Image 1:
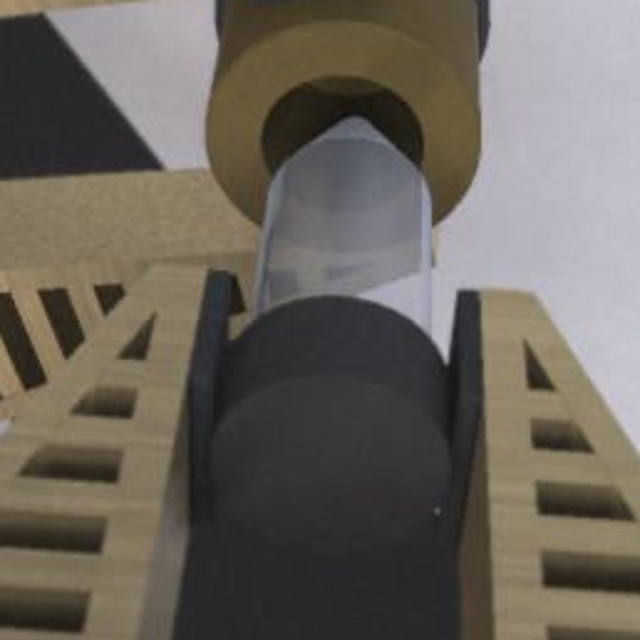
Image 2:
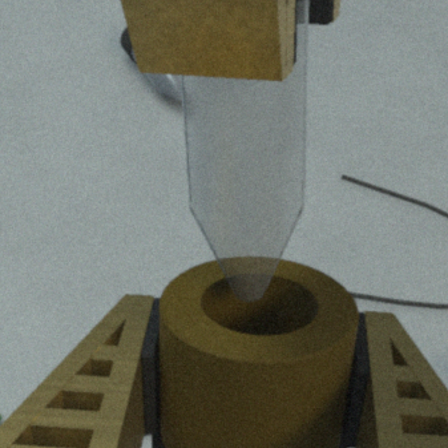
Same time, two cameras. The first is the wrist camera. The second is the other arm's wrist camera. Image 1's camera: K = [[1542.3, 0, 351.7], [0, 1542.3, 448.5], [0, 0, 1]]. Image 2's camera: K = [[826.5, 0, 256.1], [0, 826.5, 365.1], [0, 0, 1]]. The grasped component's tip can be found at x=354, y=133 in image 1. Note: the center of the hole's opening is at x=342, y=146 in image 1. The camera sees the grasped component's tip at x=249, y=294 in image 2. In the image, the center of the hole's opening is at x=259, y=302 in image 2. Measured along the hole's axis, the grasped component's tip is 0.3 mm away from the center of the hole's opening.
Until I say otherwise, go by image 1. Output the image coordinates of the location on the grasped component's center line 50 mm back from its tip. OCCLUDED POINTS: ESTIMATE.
x=331, y=447

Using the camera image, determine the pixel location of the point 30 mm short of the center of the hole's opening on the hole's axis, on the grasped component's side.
x=328, y=334

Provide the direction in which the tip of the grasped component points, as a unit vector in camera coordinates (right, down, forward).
[0.04, -0.66, 0.75]

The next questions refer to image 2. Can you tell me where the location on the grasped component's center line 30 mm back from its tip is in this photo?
x=244, y=92

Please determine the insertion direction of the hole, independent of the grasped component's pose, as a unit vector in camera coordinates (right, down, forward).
[-0.06, 0.81, 0.58]

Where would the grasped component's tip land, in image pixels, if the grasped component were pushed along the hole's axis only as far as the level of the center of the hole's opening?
x=249, y=296

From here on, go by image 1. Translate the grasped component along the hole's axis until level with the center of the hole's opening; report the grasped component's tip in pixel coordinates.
x=355, y=132

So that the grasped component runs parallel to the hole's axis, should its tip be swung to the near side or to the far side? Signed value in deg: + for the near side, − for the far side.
4

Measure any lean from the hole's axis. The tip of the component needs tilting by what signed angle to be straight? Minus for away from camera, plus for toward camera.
+4°

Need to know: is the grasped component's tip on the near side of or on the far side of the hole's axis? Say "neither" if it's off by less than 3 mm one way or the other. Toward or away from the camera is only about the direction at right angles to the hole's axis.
neither

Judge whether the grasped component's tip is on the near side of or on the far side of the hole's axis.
Near side
